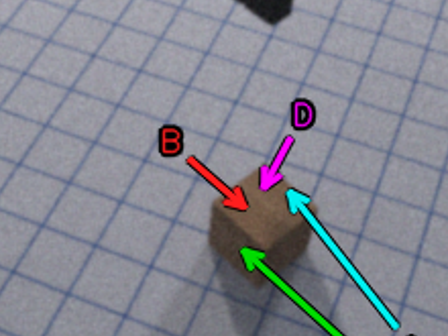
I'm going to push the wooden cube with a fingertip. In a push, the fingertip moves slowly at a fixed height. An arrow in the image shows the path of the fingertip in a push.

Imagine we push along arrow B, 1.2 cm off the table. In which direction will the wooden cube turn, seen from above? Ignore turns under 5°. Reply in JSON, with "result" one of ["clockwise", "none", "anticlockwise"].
{"result": "none"}
